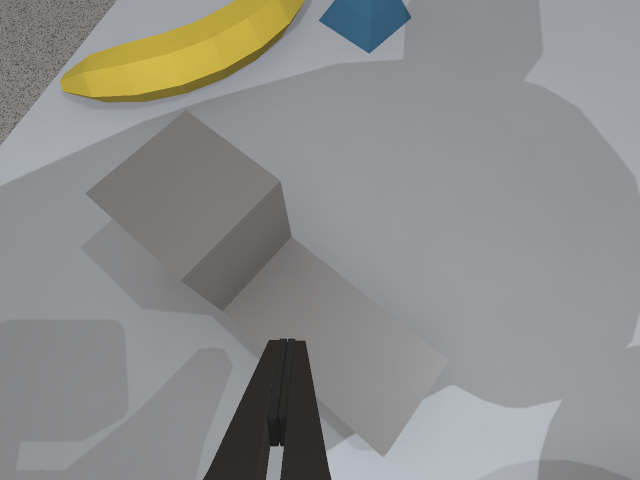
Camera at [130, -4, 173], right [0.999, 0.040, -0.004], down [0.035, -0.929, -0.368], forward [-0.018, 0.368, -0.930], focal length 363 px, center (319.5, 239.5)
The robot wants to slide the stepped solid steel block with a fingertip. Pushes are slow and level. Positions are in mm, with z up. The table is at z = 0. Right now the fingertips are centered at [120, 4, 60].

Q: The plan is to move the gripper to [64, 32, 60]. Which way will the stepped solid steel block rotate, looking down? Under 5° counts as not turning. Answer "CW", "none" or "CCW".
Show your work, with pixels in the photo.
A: The push goes from [288, 351] to [123, 256].
In the photo, it goes mostly left.
The center of mass is at [248, 260]. Projected to the push's height, it's at [229, 228].
The push's line passes below the center of mass.
Pushing left, below the center of mass, turns it clockwise.
Answer: CW

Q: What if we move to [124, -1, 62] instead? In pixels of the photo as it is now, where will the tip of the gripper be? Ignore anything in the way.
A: [300, 370]
